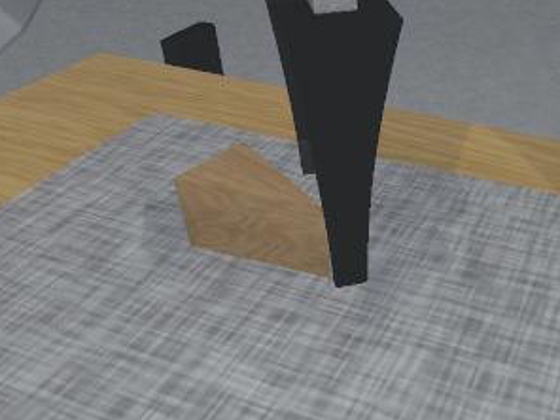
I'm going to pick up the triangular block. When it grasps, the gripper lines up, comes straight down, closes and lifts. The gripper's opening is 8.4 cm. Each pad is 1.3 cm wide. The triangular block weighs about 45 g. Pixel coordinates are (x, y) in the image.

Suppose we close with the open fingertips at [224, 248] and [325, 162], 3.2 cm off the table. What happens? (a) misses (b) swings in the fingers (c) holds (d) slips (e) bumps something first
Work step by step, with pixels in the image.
Way in: clear.
The fingers overlap it by 1.0 cm from their tips.
Width at the pads: 2.2 cm
Once gripped, the pads press on it about 15° from head-on.
Weight: about 45 g
Center of mass: [251, 209], 2.0 cm horizontally from the middle of where it's gripped
The pads can hold that.
Answer: c
